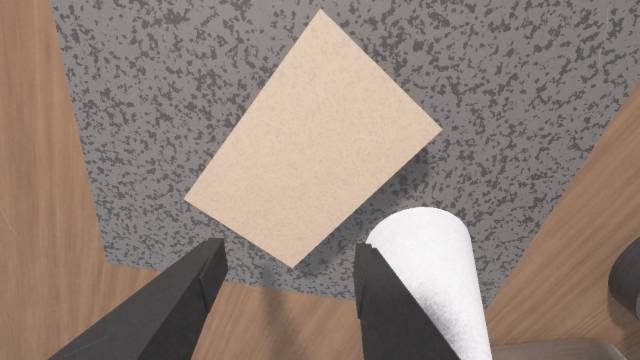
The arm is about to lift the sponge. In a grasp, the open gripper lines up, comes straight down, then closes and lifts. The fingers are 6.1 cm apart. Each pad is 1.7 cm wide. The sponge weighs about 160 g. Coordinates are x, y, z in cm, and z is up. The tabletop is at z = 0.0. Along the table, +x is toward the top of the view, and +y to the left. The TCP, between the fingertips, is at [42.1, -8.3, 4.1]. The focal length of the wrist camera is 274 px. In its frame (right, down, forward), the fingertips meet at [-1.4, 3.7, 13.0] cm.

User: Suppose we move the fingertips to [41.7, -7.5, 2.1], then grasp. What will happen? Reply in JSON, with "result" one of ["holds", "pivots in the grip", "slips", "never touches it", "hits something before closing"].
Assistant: {"result": "slips"}

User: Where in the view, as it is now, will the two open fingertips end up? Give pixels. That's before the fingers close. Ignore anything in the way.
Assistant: [226, 234] and [337, 238]

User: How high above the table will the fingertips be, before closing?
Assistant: 2.1 cm

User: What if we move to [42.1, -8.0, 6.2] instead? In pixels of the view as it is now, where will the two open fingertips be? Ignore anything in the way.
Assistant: [201, 290] and [351, 296]

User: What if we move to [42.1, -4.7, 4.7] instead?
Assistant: [144, 262] and [276, 267]
